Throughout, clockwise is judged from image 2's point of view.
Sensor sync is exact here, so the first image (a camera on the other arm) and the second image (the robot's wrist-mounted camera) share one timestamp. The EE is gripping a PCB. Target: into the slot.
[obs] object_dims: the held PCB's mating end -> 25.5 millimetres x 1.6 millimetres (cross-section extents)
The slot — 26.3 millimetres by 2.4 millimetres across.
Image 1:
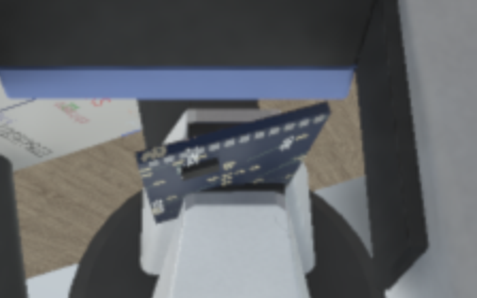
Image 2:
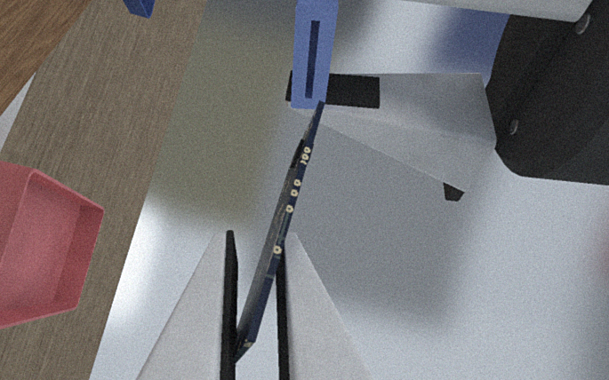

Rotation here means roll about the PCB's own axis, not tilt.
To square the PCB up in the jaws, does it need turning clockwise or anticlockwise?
anticlockwise

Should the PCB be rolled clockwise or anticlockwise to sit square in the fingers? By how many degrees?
anticlockwise, 15°

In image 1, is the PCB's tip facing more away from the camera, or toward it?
toward
